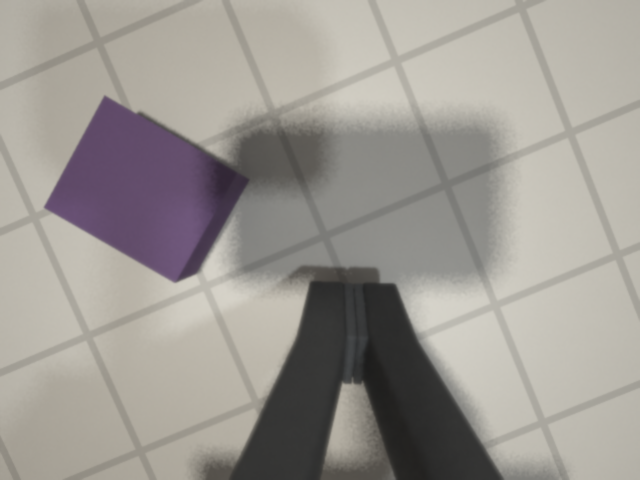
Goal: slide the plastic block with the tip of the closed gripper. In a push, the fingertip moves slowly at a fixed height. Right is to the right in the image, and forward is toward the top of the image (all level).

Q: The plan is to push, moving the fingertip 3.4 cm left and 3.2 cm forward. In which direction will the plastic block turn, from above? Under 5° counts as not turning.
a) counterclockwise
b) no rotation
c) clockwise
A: a

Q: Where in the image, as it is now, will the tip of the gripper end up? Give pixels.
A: (214, 175)
